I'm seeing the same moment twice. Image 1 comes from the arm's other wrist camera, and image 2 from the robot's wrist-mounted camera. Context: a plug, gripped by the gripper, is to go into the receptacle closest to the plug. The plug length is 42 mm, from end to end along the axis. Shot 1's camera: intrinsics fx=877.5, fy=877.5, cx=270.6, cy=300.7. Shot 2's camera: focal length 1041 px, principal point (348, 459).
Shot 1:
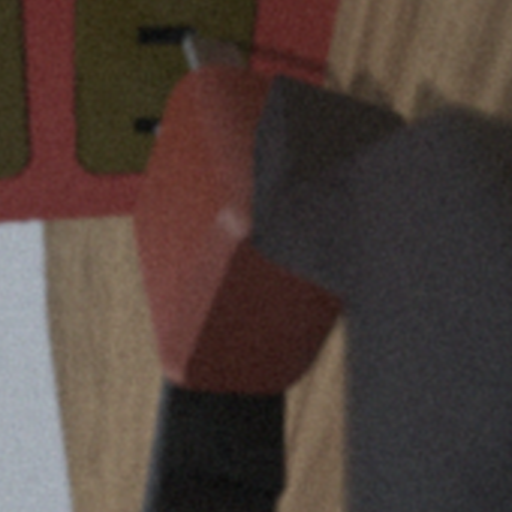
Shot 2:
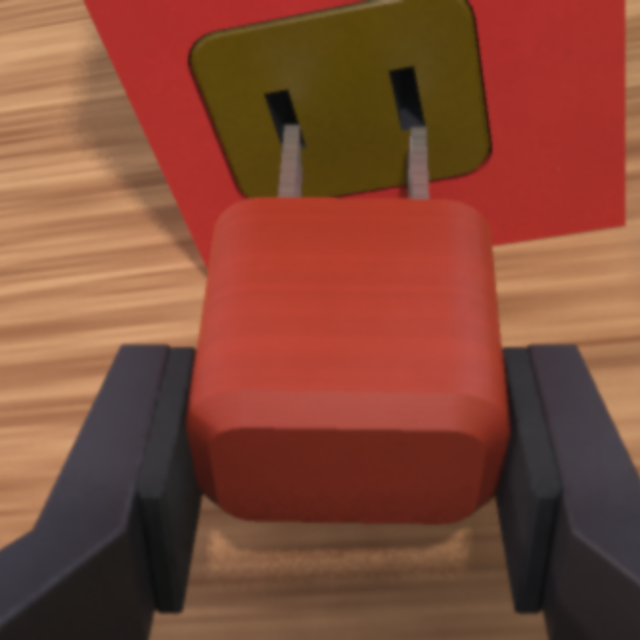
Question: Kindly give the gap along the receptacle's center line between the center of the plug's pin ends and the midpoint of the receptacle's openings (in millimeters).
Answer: 2 mm

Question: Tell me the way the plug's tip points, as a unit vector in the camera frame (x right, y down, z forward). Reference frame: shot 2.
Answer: [0.02, -0.80, 0.60]

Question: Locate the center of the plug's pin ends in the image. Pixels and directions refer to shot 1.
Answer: (194, 88)

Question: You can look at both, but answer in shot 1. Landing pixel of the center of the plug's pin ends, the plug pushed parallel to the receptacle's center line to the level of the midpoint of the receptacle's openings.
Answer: (190, 80)

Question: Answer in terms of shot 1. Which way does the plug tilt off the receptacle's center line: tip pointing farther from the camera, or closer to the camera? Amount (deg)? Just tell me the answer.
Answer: Farther, 1°

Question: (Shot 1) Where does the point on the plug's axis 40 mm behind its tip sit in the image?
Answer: (267, 305)

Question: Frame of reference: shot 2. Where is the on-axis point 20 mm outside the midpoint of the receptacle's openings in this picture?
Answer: (343, 250)

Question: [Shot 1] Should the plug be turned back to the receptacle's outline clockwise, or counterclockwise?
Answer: counterclockwise

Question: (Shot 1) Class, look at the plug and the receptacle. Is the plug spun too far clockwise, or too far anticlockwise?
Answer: clockwise

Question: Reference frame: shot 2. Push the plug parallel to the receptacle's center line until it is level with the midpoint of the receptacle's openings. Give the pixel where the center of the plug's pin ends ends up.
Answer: (355, 137)

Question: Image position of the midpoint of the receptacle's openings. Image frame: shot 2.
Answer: (345, 110)

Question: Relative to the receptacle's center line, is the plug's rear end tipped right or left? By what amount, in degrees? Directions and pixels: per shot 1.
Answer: Left, 2°

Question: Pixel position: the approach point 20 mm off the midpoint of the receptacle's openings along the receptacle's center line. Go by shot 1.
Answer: (198, 173)

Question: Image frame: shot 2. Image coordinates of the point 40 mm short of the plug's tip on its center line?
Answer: (347, 461)

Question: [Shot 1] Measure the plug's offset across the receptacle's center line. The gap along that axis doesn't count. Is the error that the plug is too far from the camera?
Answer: Yes

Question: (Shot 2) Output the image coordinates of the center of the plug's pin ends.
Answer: (355, 150)

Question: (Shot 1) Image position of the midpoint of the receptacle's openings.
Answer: (164, 82)
